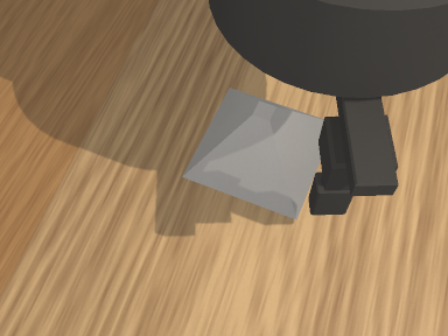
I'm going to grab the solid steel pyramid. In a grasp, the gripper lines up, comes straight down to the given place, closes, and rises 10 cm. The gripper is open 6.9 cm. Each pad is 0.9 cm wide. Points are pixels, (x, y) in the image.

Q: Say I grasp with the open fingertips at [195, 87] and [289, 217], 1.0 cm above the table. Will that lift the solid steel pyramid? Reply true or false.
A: false
